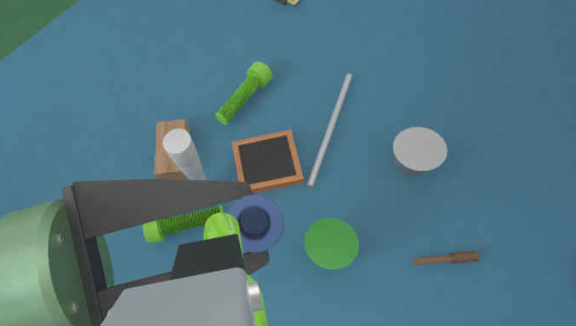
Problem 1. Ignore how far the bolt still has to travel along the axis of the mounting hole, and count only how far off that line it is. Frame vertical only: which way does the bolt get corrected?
Toward the top
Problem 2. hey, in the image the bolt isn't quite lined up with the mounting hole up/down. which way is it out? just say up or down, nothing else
down
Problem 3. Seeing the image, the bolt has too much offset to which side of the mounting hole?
The left
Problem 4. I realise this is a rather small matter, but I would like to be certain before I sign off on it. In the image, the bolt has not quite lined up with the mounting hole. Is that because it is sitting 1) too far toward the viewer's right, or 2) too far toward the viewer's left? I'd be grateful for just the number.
2
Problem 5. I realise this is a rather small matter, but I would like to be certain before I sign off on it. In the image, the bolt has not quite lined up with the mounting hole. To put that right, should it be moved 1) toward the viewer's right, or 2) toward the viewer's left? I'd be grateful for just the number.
1
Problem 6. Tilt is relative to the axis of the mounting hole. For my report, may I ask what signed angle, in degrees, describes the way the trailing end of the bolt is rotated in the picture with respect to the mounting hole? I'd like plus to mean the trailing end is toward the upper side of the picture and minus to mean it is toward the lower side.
-19°
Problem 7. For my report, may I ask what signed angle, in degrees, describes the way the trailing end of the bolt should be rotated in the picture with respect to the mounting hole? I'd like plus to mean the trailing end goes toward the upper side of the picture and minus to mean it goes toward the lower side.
+19°
